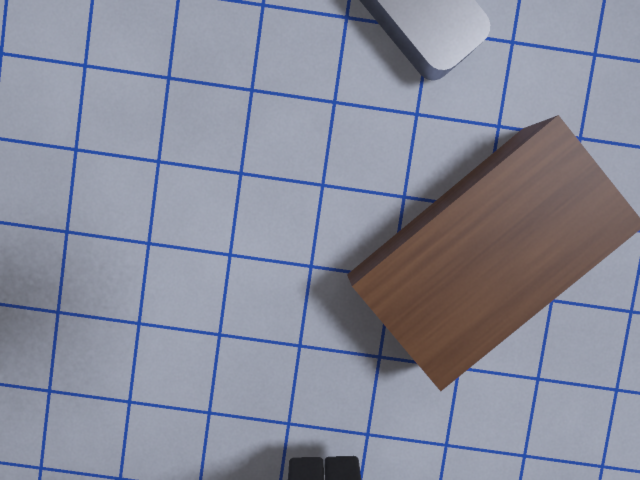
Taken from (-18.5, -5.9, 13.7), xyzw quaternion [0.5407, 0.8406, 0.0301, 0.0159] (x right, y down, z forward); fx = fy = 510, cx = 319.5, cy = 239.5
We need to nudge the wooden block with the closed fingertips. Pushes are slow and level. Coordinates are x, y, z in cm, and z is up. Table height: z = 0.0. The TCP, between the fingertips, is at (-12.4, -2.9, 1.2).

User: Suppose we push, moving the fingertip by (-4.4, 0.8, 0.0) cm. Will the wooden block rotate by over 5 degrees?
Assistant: No
